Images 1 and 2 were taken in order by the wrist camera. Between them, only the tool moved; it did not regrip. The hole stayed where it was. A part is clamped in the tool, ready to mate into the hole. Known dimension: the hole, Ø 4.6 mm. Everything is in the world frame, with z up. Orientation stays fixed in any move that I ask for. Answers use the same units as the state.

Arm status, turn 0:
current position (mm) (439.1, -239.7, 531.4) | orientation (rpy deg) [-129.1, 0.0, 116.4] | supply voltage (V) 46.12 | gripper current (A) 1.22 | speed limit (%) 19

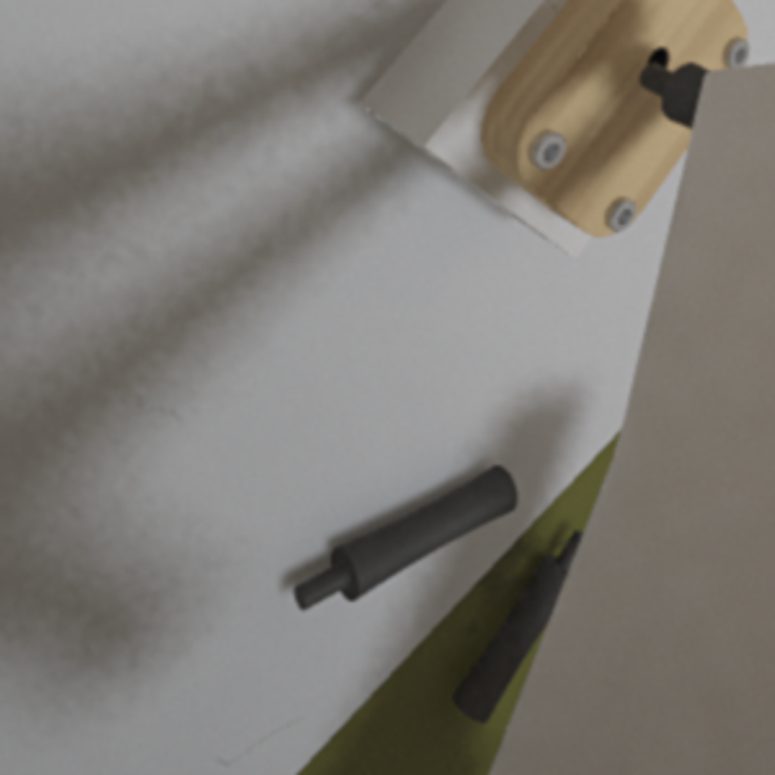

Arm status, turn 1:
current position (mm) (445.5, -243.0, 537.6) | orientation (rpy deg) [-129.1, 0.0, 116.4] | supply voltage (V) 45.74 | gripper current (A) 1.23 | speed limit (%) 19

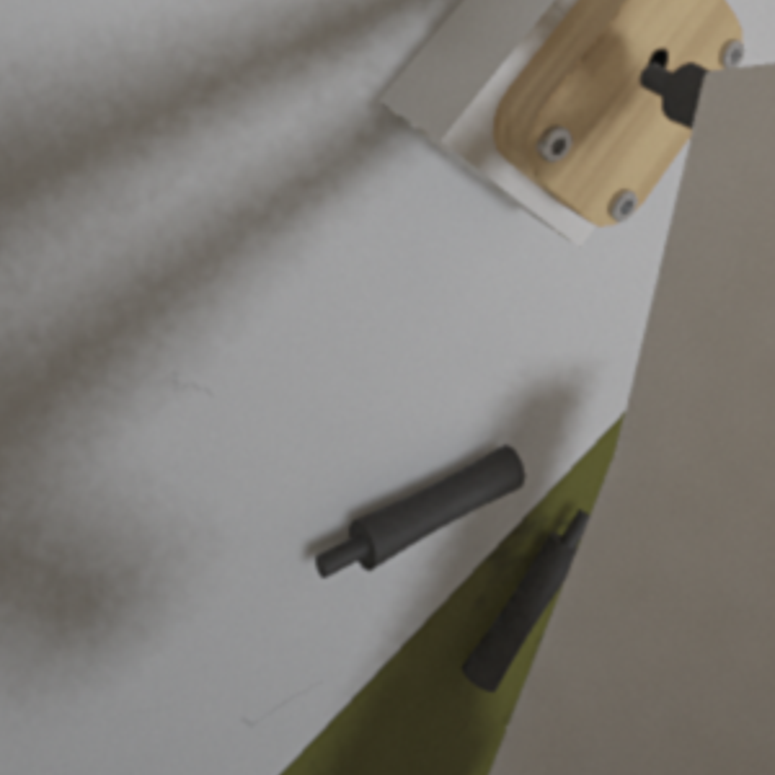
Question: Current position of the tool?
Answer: (445.5, -243.0, 537.6)

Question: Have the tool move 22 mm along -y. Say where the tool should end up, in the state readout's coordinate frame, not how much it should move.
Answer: (445.5, -265.0, 537.6)

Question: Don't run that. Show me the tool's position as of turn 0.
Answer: (439.1, -239.7, 531.4)
